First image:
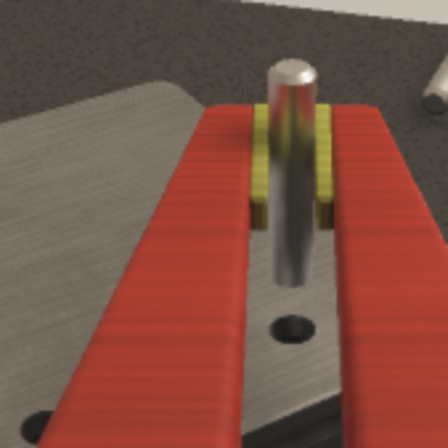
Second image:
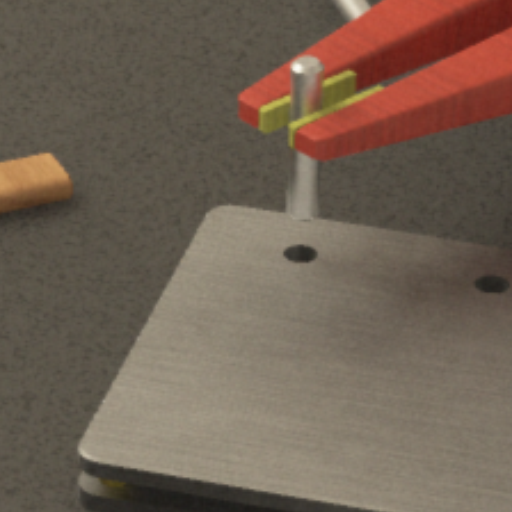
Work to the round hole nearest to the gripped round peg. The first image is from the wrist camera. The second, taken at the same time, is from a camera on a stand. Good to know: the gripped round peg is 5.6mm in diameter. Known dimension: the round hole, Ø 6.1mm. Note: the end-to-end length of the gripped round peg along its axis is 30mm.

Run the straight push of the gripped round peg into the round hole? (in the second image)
Yes. It's lined up and straight, so guide it straight in.
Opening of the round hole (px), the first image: (292, 329)
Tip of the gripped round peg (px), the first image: (290, 280)
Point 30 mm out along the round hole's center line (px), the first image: (292, 127)
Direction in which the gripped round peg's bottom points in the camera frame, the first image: [-0.02, 0.87, 0.50]
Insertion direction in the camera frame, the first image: [-0.01, 0.87, 0.50]
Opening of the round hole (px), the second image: (300, 253)
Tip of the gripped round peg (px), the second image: (302, 215)
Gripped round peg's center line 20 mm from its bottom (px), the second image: (306, 114)
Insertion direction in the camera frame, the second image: [-0.02, 0.84, 0.54]
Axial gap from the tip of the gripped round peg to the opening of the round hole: 7.8 mm
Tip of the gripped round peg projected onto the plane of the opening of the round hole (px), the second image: (301, 254)
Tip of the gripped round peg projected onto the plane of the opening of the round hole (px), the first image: (290, 329)
